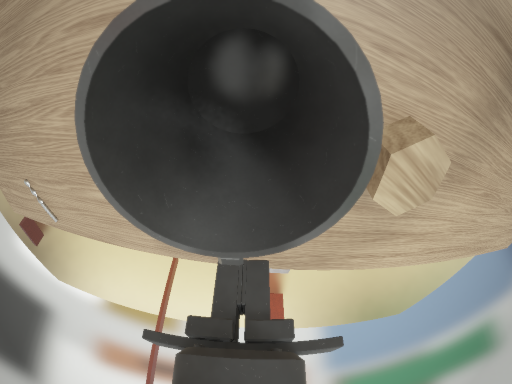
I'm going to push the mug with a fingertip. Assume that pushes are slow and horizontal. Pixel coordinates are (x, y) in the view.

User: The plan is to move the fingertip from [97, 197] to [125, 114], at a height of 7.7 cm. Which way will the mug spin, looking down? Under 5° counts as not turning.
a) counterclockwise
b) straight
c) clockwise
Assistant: c
